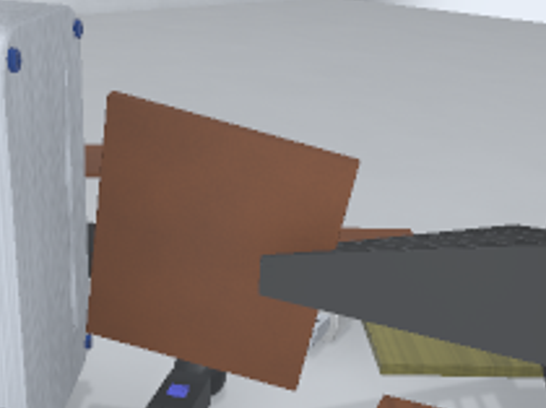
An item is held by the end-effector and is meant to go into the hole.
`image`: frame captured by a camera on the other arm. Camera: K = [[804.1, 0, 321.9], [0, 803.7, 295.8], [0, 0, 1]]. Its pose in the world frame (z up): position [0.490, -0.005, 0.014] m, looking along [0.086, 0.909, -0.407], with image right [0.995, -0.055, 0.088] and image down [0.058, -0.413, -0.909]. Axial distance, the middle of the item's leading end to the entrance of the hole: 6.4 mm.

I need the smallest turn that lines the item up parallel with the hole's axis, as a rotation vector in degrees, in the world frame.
[0, -9, 10]
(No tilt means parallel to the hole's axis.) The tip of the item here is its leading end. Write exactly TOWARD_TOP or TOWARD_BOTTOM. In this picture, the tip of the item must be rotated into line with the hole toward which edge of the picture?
TOWARD_BOTTOM
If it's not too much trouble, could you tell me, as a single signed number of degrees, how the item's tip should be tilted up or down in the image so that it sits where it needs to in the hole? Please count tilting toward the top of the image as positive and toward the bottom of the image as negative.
-12°
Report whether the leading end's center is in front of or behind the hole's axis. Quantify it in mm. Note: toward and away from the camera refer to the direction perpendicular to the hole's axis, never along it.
Unclear from this view: somewhere between 7.0 mm in front and 4.0 mm behind. I'd look again from closer, or from another side.
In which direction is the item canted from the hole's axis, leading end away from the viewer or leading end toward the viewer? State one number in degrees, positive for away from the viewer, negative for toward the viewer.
6
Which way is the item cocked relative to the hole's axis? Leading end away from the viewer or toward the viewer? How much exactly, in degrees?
away, 6 degrees
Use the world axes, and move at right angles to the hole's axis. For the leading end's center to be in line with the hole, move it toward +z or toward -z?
+z
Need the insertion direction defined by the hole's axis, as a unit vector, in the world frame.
[-1.00, 0.00, 0.00]
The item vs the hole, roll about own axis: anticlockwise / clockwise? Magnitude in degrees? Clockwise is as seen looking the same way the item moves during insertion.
anticlockwise, 8 degrees
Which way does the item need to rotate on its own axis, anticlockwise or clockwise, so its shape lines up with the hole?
clockwise
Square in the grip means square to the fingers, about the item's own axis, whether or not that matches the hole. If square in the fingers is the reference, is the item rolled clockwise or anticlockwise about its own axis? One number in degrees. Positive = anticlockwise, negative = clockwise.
26
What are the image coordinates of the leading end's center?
(97, 221)
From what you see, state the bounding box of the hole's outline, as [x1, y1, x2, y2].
[62, 62, 76, 332]
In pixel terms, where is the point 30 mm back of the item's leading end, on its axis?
(219, 255)
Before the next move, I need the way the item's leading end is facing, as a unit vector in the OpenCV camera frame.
[-0.96, -0.27, 0.00]
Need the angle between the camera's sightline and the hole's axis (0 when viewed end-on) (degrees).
77 degrees
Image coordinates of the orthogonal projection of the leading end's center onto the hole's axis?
(97, 207)
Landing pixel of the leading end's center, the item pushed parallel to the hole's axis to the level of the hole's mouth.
(70, 219)
